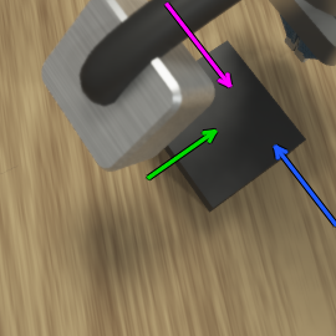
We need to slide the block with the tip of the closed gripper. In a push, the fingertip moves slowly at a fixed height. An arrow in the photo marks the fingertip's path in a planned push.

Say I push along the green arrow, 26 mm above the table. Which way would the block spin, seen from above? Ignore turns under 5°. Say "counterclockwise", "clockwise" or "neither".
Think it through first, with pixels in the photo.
The push goes from (148, 177) to (214, 131).
In the photo, it goes mostly right.
The center of mass is at (218, 129).
The push's line passes through the center of mass.
Pushing right, through the center of mass, slides it with almost no turn.
Answer: neither
